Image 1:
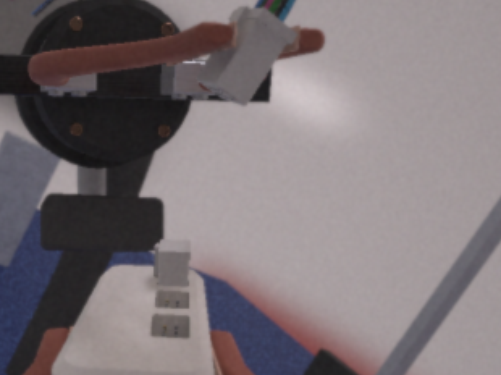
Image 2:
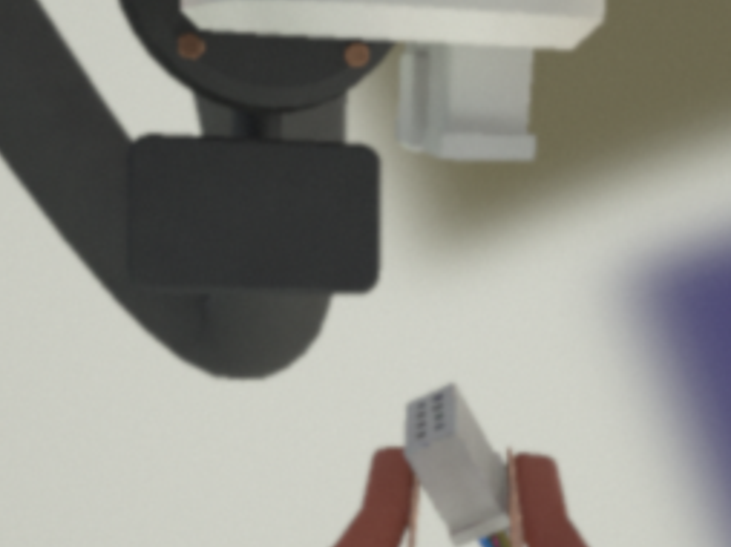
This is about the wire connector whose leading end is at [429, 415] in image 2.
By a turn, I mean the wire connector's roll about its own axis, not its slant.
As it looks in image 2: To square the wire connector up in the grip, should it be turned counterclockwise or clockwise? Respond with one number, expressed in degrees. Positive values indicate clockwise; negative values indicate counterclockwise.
3
